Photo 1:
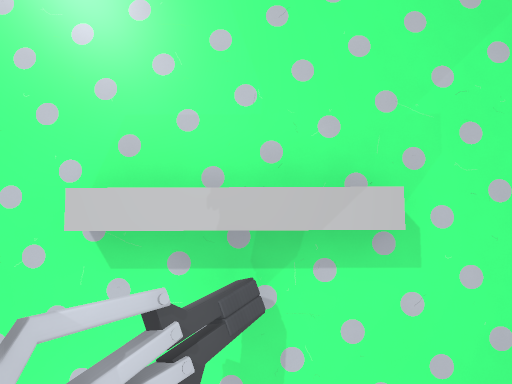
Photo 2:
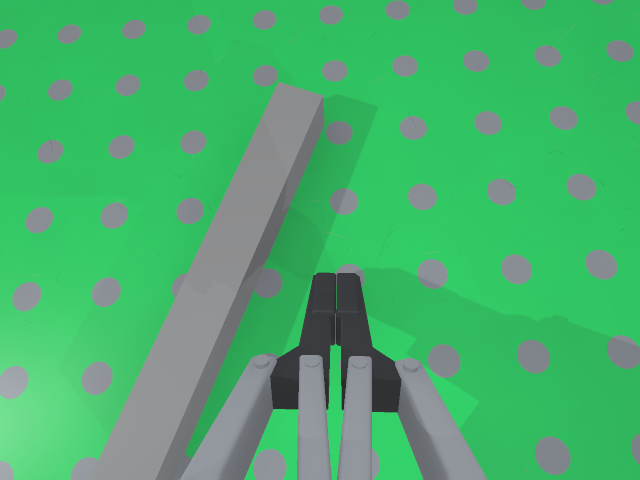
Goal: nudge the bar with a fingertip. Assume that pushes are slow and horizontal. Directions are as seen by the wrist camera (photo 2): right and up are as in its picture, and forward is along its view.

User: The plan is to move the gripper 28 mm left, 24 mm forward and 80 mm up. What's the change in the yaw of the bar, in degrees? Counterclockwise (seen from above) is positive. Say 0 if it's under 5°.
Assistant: 14
